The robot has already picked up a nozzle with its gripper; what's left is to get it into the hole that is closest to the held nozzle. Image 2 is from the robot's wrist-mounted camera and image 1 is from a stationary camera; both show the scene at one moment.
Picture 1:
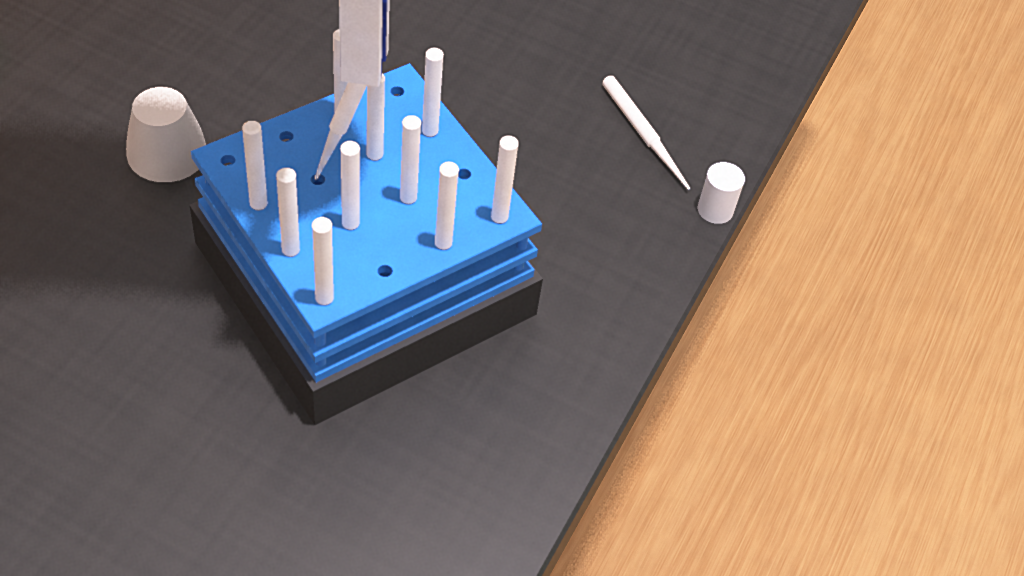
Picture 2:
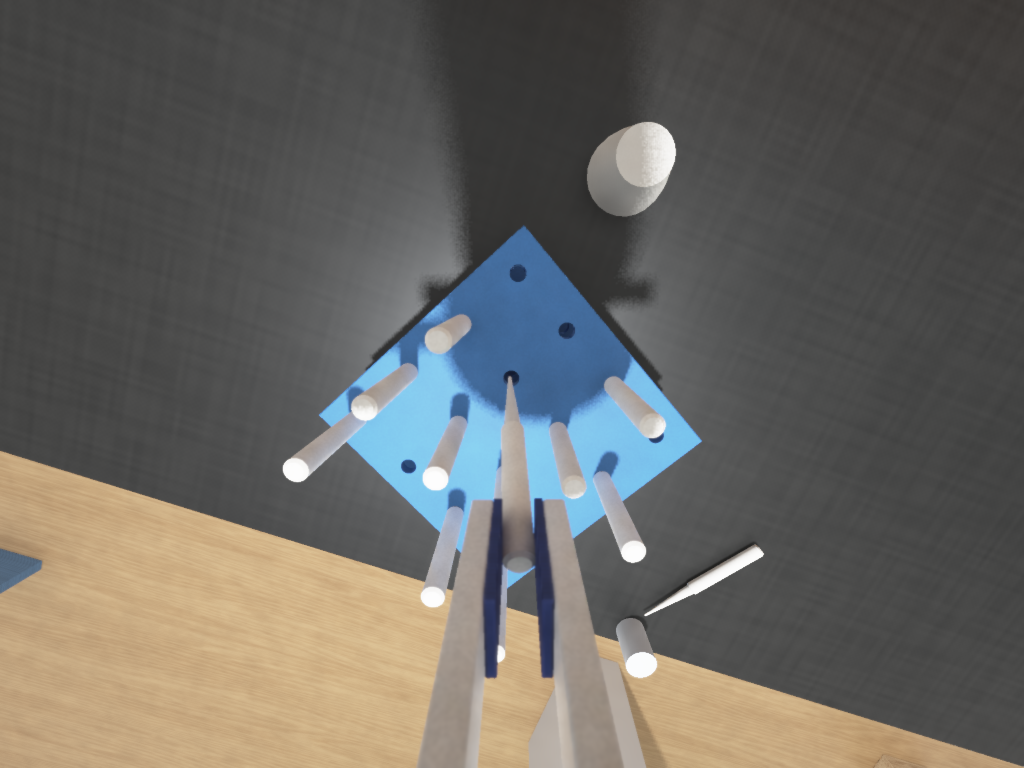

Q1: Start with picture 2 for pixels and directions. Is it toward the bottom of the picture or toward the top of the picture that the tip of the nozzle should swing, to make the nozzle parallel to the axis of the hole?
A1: down

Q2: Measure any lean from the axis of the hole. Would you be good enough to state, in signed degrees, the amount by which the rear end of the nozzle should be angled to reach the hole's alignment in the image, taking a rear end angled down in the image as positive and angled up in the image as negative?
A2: -16.7°
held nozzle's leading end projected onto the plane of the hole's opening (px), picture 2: [509, 376]
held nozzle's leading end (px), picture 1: [316, 178]
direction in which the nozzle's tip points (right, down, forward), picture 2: [-0.04, -0.49, 0.87]
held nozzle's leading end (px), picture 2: [509, 377]
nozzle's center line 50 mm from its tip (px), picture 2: [513, 457]
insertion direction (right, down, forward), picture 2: [0.00, -0.22, 0.97]

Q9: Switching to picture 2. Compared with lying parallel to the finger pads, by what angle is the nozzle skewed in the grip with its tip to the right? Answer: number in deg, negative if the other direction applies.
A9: -2.2
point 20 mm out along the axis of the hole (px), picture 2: [510, 390]

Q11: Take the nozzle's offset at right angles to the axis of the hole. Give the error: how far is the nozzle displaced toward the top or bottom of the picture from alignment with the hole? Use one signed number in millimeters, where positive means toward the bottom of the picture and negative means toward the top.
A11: -0.7 mm

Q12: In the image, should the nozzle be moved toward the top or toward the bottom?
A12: Bottom
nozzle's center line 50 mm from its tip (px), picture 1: [347, 107]
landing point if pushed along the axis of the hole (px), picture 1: [316, 180]

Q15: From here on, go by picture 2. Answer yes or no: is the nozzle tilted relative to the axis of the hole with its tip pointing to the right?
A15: no

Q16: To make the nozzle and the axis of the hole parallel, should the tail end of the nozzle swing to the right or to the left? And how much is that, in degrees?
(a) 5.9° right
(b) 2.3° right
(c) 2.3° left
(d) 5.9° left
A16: c
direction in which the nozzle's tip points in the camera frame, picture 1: [-0.37, 0.55, 0.75]
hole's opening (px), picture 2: [511, 378]
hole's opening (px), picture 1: [317, 179]
